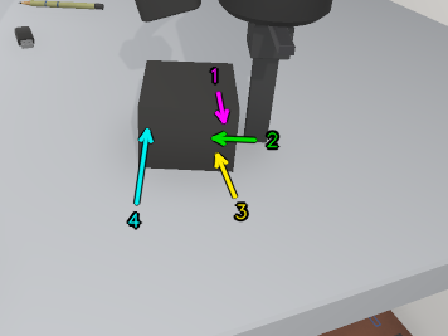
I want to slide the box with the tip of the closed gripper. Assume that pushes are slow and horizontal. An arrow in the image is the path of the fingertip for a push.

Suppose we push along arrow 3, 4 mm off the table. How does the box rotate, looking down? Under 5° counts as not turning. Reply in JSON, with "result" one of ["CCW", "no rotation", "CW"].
{"result": "CCW"}
